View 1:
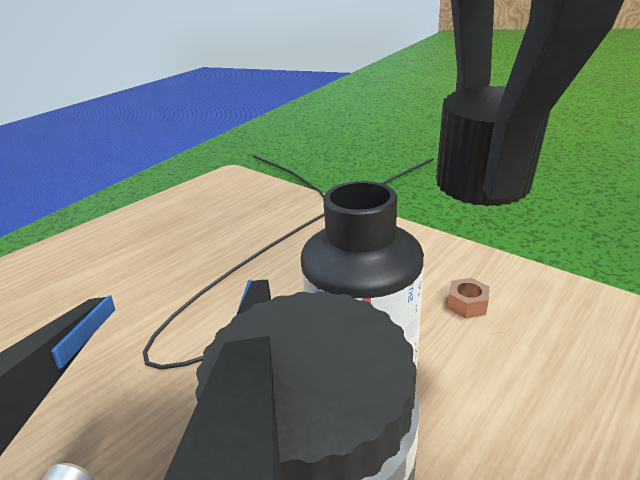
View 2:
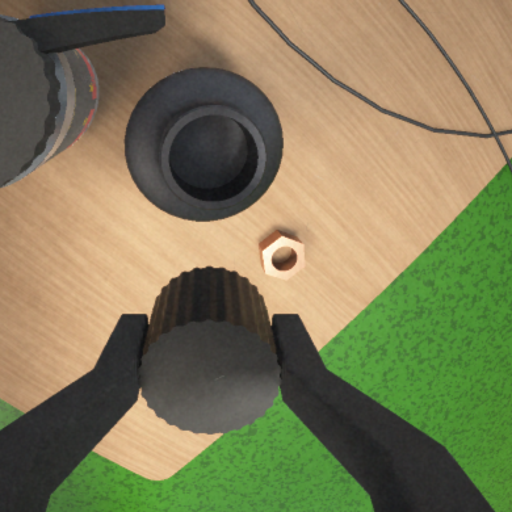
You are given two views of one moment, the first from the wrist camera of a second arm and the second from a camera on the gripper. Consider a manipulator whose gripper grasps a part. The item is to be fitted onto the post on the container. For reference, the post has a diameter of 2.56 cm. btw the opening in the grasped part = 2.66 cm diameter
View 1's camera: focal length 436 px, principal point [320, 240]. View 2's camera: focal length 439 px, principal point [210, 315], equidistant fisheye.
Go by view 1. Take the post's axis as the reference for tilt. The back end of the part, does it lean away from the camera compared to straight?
No

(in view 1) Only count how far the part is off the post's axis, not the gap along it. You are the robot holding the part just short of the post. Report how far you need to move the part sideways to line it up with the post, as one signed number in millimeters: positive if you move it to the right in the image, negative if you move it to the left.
-40.6 mm
